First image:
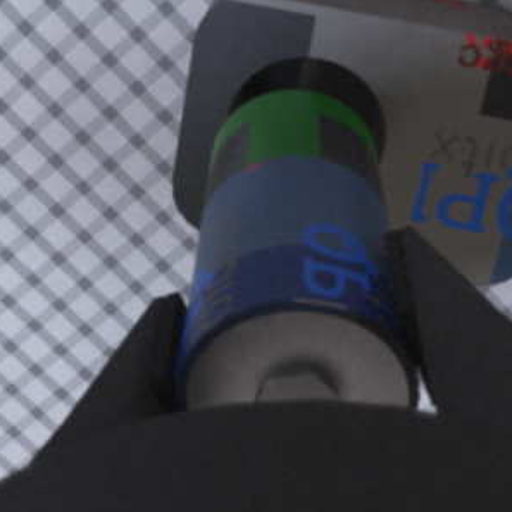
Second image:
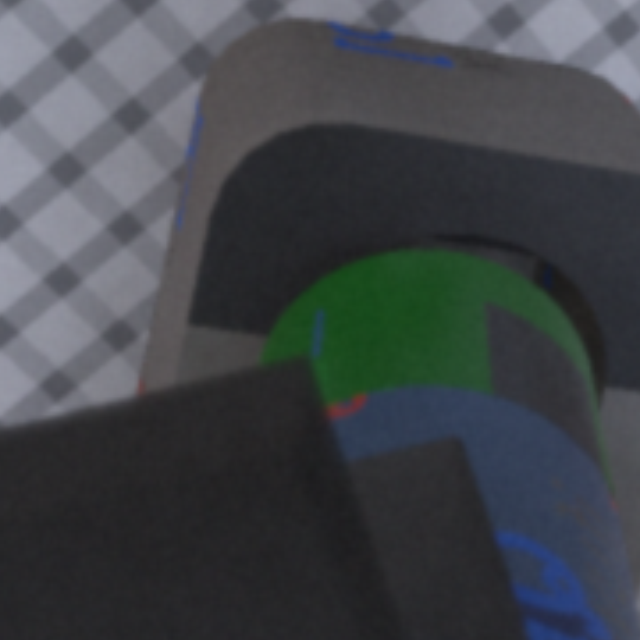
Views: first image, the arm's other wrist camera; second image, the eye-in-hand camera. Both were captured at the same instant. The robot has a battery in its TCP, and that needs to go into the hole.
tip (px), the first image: (294, 162)
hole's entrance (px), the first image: (305, 134)
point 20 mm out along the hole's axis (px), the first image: (302, 174)
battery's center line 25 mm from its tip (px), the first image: (295, 237)
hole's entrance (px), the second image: (446, 385)
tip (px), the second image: (423, 399)
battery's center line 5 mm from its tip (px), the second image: (423, 427)
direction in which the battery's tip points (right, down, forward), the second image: [0.01, -0.39, 0.92]
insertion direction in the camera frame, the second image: [-0.13, -0.35, 0.93]
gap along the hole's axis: 6.6 mm
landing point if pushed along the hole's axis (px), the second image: (413, 367)
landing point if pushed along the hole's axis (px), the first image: (295, 149)
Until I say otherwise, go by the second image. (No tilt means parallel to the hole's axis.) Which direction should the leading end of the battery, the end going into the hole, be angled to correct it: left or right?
left
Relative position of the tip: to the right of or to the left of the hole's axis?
left
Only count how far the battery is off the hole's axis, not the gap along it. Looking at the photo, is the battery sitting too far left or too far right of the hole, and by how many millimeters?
Too far left, 2.6 mm
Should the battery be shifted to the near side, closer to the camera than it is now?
No
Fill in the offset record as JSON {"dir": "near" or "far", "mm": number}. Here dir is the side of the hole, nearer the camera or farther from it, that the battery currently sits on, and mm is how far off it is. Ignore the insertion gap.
{"dir": "near", "mm": 3.1}
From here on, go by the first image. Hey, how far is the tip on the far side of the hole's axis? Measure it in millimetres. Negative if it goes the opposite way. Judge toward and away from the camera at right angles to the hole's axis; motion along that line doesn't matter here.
3.6
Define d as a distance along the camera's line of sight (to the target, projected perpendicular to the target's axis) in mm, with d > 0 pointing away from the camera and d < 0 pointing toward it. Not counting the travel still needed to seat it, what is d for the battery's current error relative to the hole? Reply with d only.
3.6
